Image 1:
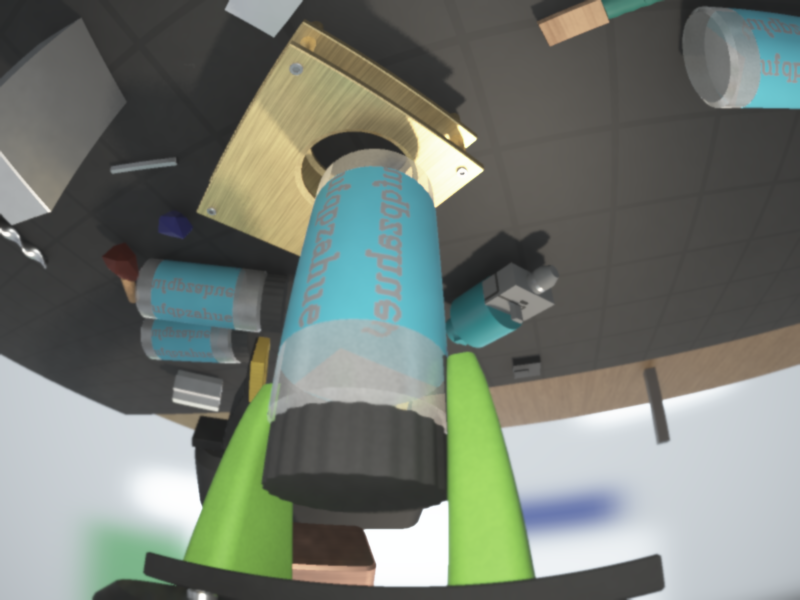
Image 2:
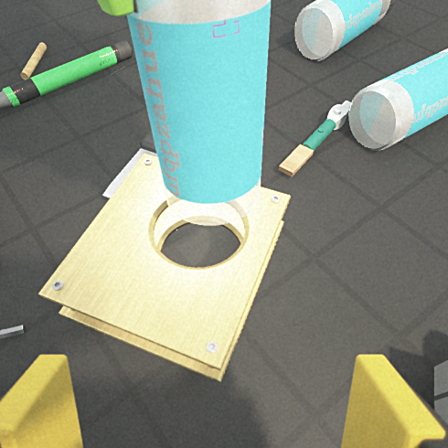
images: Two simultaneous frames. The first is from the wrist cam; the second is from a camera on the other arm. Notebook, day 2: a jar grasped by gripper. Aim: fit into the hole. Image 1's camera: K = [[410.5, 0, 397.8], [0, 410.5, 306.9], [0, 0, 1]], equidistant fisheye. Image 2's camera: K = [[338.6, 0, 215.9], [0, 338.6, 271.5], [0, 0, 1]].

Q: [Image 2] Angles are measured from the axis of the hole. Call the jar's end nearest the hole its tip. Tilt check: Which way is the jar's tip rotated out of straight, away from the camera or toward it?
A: The tip is rotated 8° toward the camera.

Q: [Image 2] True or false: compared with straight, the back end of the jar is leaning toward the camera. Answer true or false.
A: false

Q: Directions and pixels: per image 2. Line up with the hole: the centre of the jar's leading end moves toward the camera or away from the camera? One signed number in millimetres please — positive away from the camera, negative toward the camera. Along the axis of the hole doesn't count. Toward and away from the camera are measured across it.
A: -5.0

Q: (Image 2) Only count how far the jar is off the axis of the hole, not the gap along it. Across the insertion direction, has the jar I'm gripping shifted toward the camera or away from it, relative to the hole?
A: It has shifted away from the camera.

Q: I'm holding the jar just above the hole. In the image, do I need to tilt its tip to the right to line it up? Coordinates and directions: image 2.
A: No

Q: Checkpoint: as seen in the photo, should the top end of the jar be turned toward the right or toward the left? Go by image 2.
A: right

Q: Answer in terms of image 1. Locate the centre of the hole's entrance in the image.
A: (355, 179)

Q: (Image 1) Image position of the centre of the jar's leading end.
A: (376, 195)

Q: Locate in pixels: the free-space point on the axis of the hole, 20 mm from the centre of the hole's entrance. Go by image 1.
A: (351, 221)

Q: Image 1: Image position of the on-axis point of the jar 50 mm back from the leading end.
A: (365, 321)

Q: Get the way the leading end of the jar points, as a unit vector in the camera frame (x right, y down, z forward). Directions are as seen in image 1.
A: [0.01, -0.78, 0.63]

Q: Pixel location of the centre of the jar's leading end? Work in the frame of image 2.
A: (213, 196)

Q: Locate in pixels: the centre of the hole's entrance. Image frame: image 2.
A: (198, 226)

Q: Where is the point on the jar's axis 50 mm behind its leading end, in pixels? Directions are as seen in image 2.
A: (202, 57)

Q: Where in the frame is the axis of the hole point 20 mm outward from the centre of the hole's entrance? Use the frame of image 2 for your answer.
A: (195, 193)

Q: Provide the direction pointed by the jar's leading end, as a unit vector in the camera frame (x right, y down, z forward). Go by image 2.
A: [0.06, 0.62, 0.78]

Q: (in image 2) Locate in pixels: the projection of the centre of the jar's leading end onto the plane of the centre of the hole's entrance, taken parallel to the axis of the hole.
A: (213, 216)

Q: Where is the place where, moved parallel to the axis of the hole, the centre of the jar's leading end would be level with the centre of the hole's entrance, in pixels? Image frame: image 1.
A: (377, 171)
